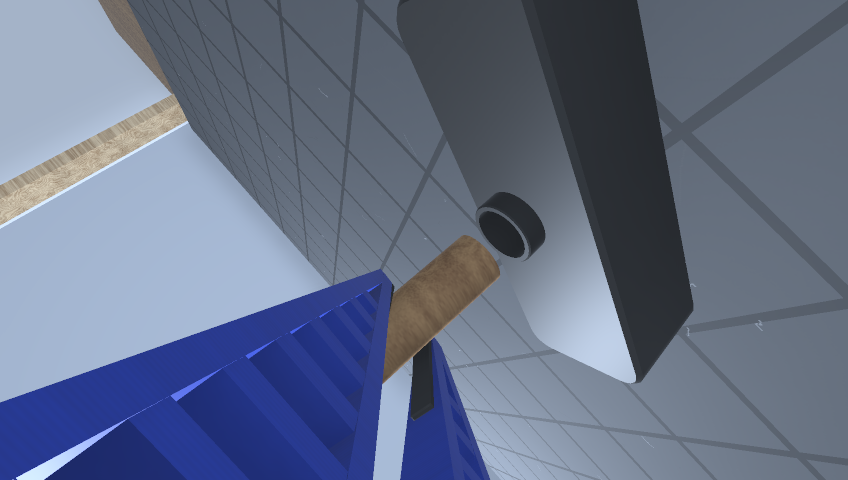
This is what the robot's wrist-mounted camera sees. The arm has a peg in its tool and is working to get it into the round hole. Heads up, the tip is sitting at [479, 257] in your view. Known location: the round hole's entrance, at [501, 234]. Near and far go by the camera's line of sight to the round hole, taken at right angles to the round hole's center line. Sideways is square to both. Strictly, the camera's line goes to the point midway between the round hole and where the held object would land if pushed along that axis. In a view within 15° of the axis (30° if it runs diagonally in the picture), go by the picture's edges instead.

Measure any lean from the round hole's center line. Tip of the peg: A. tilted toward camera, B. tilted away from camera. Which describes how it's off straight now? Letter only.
A

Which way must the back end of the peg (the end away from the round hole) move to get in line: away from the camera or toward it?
Toward it
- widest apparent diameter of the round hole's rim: 59 px
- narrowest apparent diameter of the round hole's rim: 29 px
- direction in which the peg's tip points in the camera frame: [0.74, -0.60, 0.30]
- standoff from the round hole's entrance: 10.3 mm
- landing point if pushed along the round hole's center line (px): [503, 234]
